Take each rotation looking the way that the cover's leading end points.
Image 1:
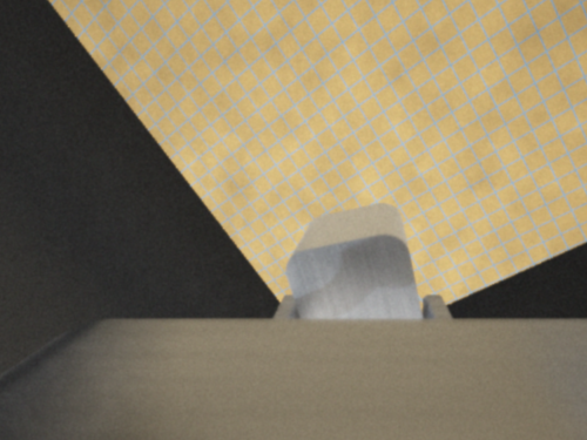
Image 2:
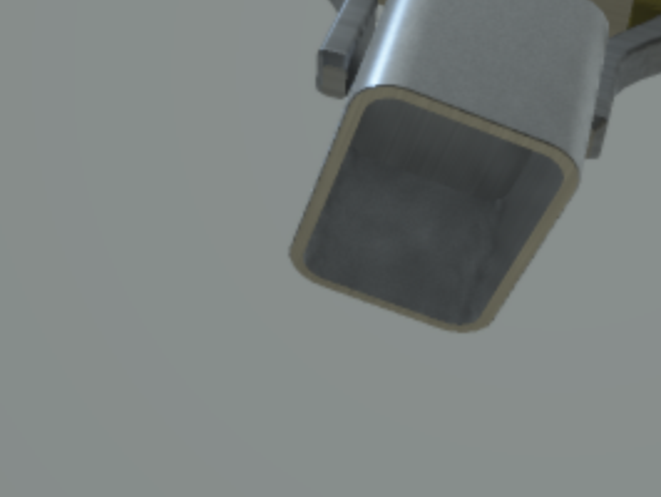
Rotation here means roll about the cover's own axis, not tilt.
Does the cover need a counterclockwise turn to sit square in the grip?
No
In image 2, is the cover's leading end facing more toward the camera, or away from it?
Toward
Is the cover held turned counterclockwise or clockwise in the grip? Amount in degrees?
13° counterclockwise
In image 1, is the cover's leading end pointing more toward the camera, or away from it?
Away
